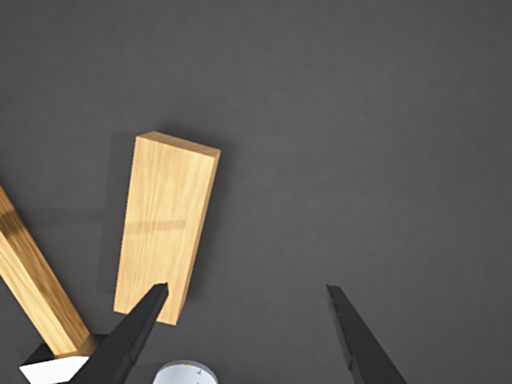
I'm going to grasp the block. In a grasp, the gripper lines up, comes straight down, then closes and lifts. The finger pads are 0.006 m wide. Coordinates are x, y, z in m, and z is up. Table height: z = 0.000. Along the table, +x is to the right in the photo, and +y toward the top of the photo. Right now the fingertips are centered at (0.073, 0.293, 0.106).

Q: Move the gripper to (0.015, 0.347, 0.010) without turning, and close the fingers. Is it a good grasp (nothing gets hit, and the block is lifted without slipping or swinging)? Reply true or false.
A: false

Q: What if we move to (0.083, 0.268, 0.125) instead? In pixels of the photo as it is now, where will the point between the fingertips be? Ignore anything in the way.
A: (270, 374)

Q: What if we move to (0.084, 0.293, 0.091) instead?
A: (270, 269)

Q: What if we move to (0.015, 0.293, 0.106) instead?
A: (114, 286)

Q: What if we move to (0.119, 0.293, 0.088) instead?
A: (341, 266)

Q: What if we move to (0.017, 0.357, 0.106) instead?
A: (88, 139)

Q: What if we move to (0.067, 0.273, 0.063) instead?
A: (241, 269)

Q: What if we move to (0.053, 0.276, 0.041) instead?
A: (223, 245)

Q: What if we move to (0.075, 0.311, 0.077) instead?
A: (254, 223)
